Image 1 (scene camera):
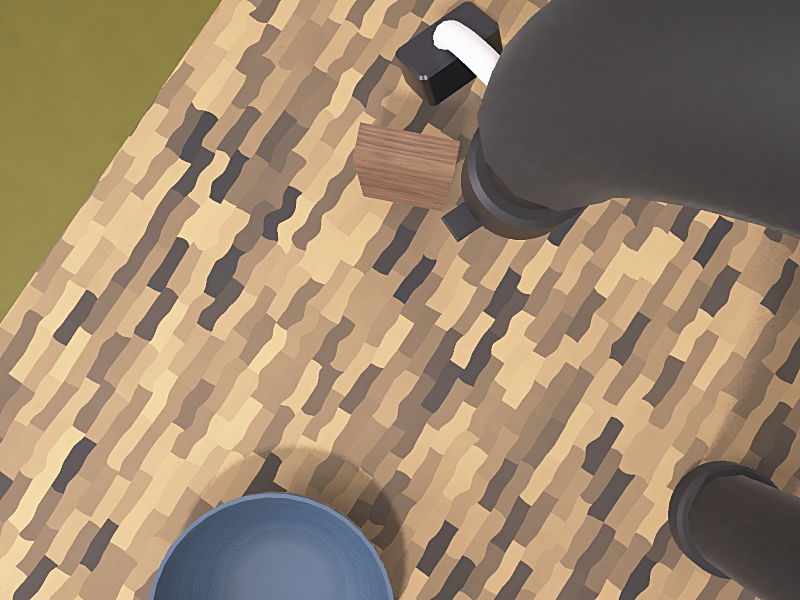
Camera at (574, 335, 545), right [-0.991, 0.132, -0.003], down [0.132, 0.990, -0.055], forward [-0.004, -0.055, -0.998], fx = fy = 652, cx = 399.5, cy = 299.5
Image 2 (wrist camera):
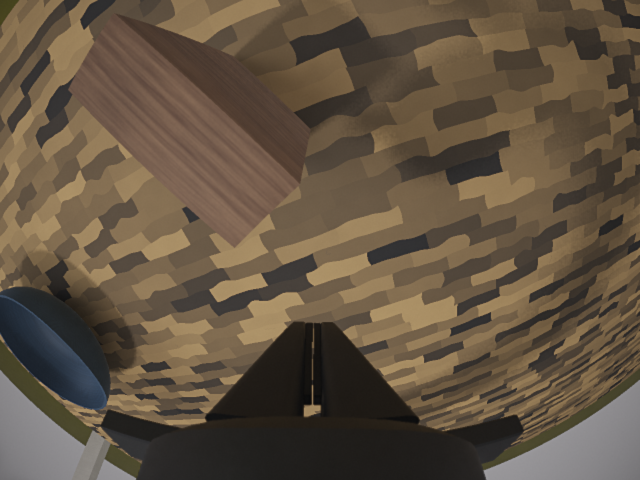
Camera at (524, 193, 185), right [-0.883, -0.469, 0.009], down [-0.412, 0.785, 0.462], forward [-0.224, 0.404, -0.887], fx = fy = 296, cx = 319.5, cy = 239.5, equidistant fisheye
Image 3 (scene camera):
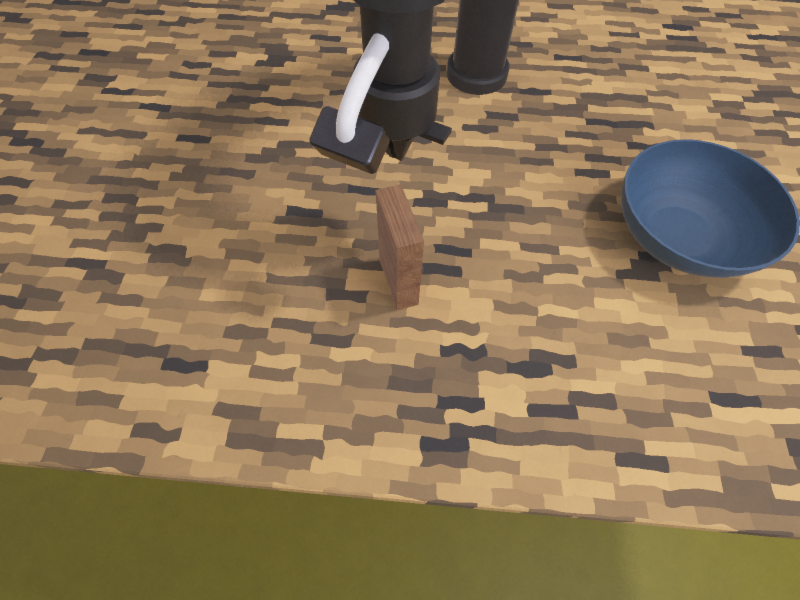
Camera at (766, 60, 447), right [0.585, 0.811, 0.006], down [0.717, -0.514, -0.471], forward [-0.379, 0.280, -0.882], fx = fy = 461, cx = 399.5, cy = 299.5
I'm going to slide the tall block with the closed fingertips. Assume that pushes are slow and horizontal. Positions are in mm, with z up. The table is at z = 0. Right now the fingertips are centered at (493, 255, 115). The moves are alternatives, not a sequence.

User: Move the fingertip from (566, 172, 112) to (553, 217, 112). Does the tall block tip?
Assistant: Yes.

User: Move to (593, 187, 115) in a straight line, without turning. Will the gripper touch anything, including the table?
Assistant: Yes.

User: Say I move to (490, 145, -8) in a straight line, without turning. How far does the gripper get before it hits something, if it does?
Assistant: About 55 mm
